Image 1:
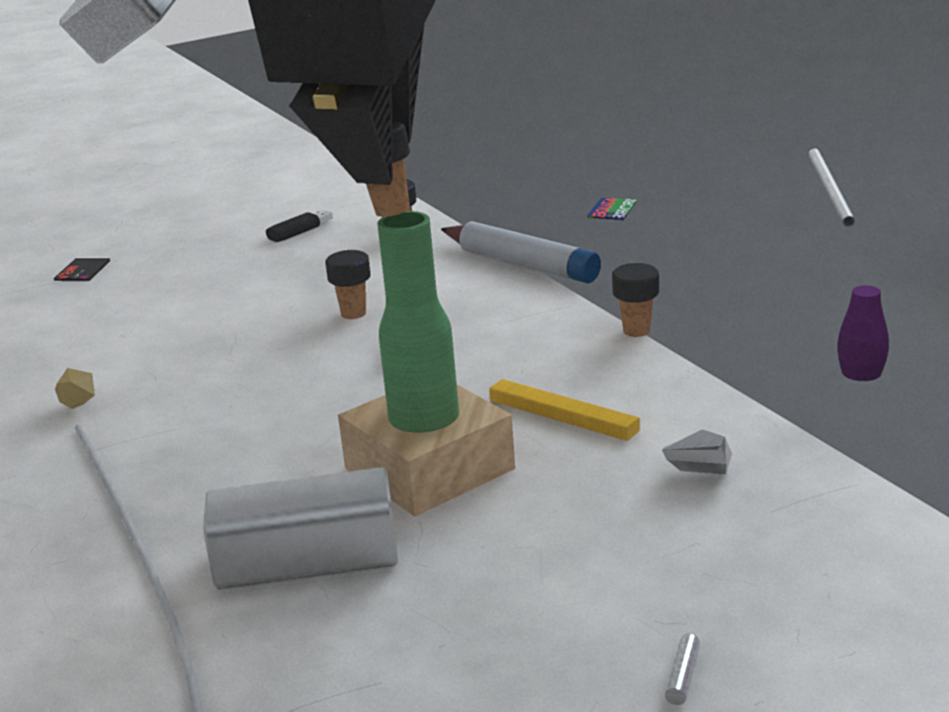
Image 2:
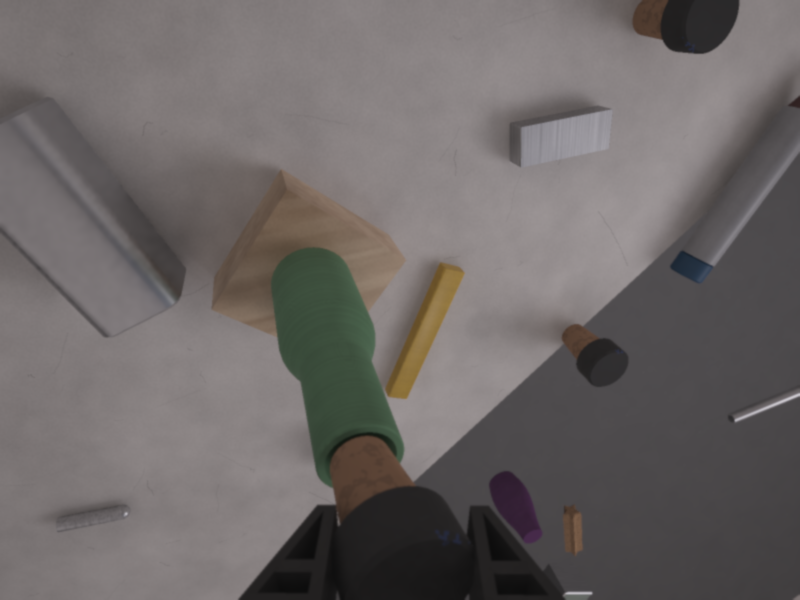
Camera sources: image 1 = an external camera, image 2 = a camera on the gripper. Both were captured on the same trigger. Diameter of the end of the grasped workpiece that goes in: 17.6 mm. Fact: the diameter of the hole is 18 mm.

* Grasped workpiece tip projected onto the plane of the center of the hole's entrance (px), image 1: (393, 220)
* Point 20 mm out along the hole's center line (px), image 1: (398, 174)
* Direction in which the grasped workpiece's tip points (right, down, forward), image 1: [0.19, 0.92, 0.35]
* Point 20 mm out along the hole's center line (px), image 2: (381, 532)
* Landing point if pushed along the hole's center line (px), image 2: (356, 449)
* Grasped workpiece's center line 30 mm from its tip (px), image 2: (405, 569)
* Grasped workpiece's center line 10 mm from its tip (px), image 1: (387, 188)
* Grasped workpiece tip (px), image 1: (392, 211)
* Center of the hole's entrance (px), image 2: (361, 460)
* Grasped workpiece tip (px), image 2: (360, 462)

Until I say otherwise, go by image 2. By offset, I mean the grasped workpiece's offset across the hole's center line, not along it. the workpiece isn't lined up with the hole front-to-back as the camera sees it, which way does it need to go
back, away from the camera

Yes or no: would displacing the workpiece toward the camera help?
No

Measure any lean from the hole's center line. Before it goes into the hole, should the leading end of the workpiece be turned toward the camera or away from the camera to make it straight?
toward

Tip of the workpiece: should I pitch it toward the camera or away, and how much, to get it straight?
Toward, 8°
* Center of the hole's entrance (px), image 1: (403, 220)
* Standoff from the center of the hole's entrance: 4 mm

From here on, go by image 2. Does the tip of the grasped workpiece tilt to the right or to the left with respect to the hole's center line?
Left

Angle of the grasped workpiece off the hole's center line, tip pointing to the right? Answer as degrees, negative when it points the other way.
-5

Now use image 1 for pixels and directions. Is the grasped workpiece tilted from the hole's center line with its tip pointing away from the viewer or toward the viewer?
Toward

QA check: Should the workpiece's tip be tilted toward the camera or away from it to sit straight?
The tip should be tilted 7° away from the camera.

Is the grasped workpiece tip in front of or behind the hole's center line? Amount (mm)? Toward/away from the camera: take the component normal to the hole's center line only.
0 mm
